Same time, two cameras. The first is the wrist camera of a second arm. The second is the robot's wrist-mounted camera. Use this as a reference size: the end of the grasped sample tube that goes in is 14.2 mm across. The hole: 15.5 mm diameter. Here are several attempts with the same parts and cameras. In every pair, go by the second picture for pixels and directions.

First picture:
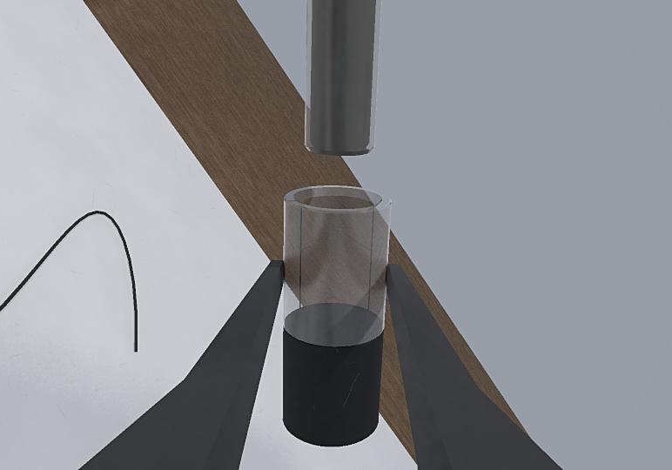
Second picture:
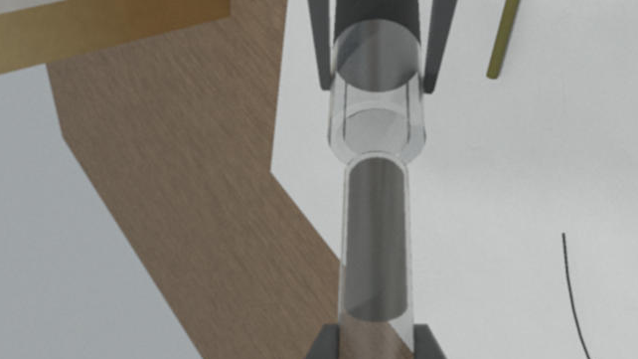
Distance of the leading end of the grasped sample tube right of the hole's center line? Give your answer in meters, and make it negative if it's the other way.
0.000
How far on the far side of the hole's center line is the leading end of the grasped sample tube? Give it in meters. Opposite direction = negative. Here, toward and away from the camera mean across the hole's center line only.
0.000
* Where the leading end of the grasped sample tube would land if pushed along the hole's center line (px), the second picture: (376, 139)

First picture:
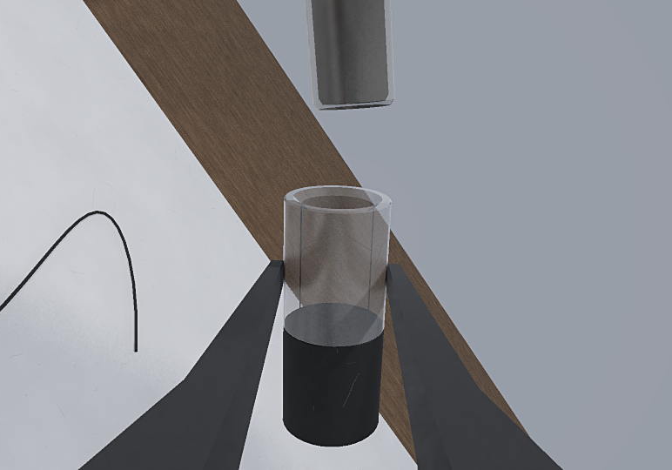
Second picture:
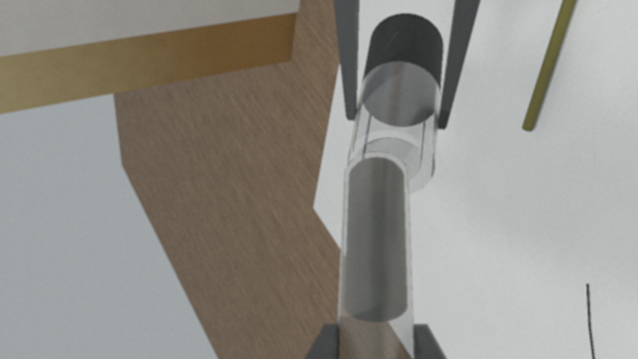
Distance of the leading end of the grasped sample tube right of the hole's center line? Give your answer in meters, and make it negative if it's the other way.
-0.003
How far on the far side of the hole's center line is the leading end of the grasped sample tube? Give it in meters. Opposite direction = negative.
-0.016
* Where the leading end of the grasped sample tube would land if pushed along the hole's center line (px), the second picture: (385, 113)

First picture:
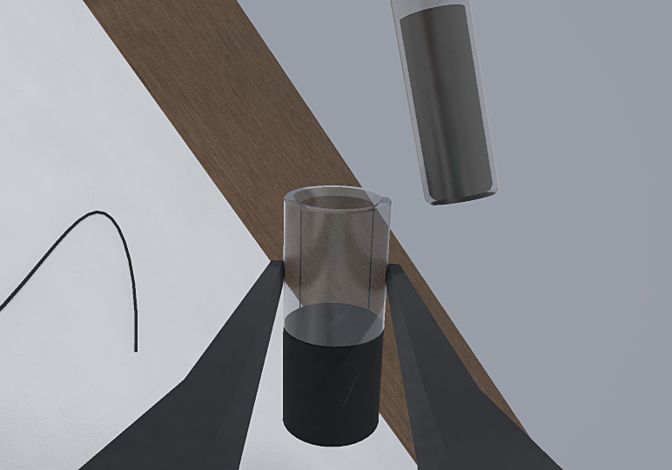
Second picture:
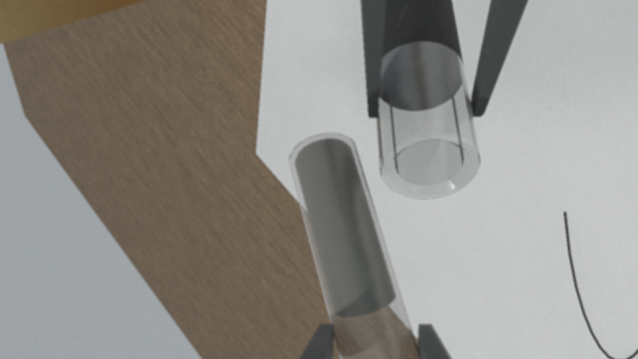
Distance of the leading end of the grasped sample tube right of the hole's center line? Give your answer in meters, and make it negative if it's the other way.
-0.023
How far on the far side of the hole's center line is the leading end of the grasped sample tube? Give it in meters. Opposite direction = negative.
-0.012
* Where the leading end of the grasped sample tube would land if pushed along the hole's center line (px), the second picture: (321, 139)

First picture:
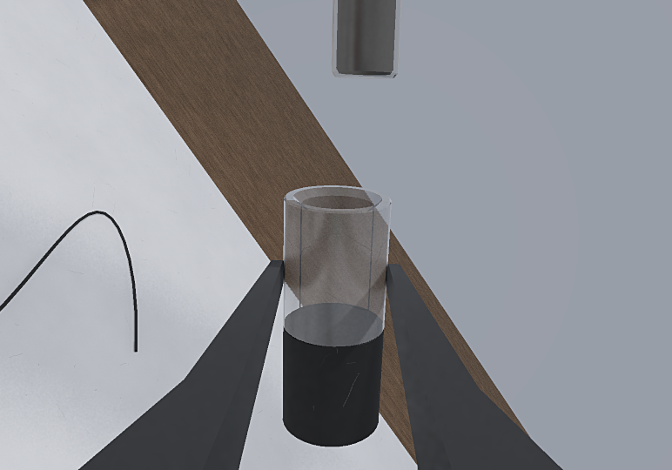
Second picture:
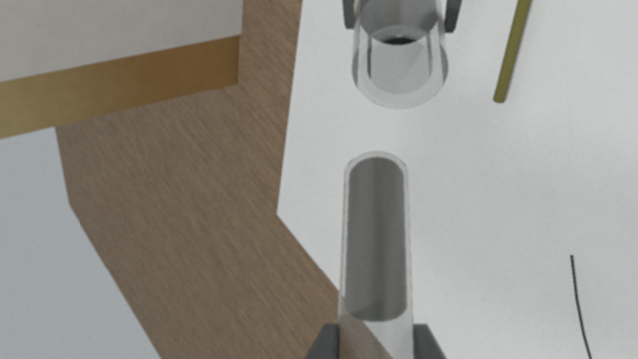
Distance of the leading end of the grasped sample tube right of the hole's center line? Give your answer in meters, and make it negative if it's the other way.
-0.005
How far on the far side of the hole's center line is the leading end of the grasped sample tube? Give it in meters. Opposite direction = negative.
0.010
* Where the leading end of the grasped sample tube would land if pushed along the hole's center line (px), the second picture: (377, 106)

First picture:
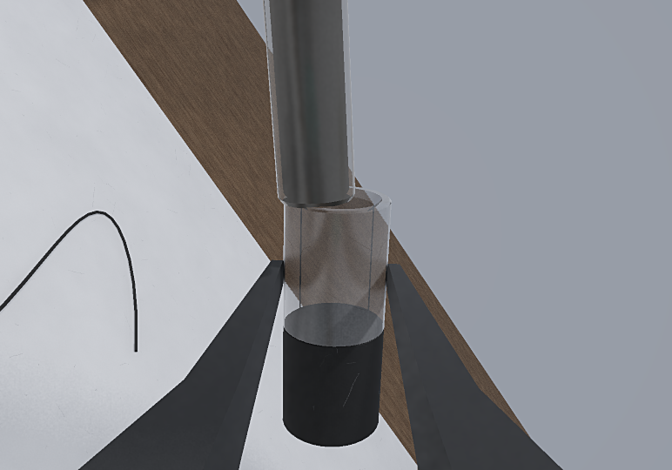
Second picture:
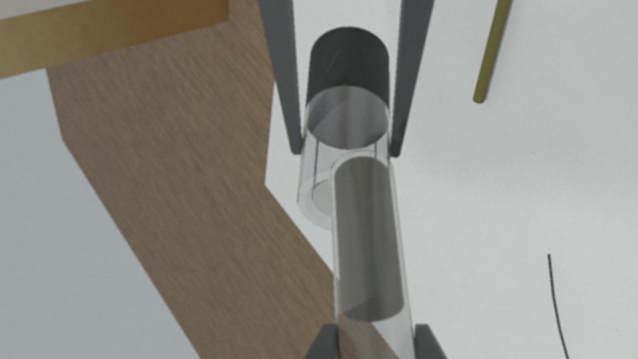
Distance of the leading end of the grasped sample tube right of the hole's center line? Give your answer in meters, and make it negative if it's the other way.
0.004
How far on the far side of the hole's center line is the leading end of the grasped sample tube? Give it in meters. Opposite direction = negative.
-0.015
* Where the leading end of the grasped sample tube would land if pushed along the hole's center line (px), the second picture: (361, 160)

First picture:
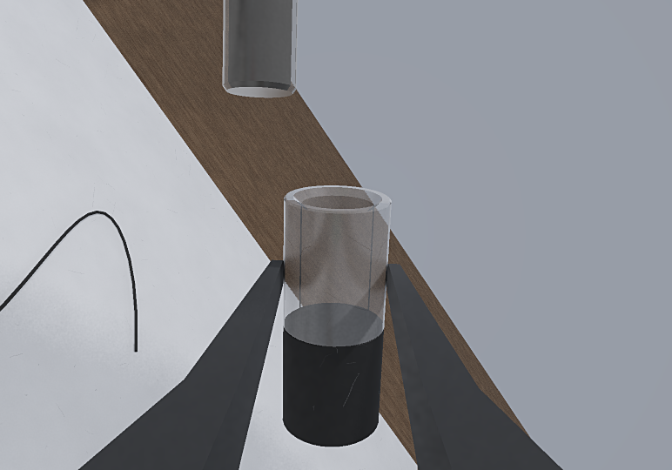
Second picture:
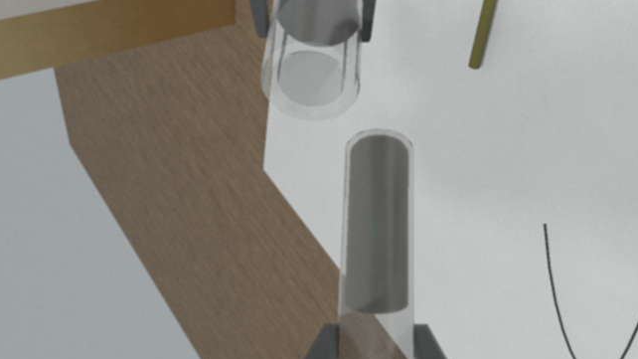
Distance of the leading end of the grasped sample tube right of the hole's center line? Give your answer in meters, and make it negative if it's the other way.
0.016
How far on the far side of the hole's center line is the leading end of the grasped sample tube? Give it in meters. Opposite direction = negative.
-0.003
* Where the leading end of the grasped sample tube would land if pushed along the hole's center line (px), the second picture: (380, 80)
